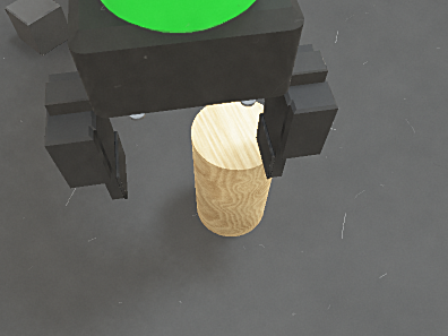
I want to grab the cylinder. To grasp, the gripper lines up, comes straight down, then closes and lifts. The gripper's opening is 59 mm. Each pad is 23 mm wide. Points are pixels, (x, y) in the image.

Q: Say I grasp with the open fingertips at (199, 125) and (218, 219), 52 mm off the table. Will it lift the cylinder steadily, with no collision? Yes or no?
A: Yes
